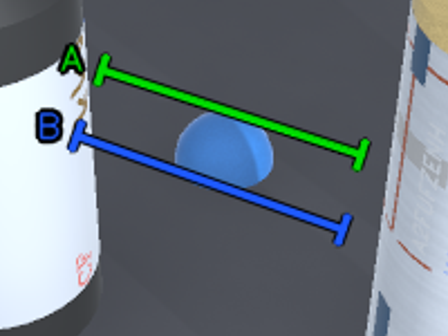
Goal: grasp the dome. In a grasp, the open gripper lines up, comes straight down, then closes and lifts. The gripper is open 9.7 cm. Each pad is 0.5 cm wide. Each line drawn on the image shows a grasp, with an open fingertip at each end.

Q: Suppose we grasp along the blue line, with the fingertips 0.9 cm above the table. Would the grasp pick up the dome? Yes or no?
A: No
